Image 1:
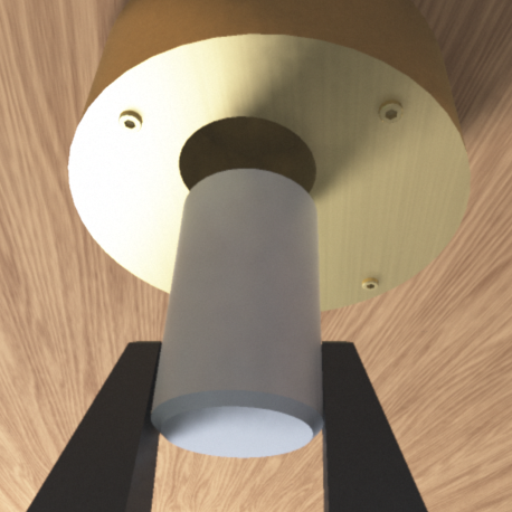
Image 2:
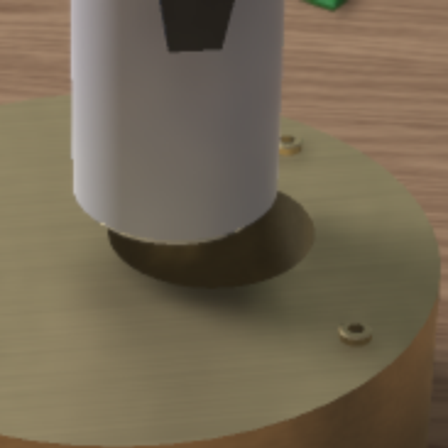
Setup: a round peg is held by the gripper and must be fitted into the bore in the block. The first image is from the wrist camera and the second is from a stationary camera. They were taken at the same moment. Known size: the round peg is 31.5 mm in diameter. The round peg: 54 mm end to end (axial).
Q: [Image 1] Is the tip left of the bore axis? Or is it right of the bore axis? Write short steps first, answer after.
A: Tip at [251, 211], bore at [247, 172]
Gap along the axis ≈ 7.1 mm
Pushed straight in, it lands at [252, 189]
Its miss has a component of 5.8 px right
Scale that way ≈ 4.19 px/mm
Offset = 5.8 / 4.19 = 1.4 mm
=> Right
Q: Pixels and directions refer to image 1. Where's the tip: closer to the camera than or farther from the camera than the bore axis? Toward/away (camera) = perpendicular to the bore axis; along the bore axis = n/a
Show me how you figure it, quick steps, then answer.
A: Image 1: tip at [251, 211], bore at [247, 172]
Image 2: tip at [175, 196], bore at [211, 230]
Let g be the gap along the axis, d the offset away from image 1's camera, and s the offset to the right in image 1
s ≈ 1.4 mm
In image 1 it looks 9.0 mm out along the axis: 0.7 g + 0.72 d - 0.01 s = 9.0
In image 2 it looks -5.6 mm across the axis (right is positive): -1.0 d + 0.01 s = -5.6
Solving: g = 7.1 mm, d = 5.6 mm
=> Farther
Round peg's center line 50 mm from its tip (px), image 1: [238, 413]
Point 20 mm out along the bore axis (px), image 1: [243, 238]
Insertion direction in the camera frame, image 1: [0.00, -0.83, 0.55]
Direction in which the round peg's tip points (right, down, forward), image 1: [0.00, -0.83, 0.55]
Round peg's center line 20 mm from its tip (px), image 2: [176, 81]
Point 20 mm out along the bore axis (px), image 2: [213, 118]
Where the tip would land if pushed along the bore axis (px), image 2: [174, 235]
